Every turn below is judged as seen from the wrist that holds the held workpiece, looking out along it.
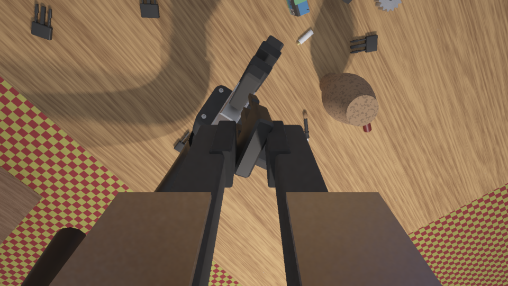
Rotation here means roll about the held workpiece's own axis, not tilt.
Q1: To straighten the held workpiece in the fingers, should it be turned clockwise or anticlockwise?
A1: Anticlockwise
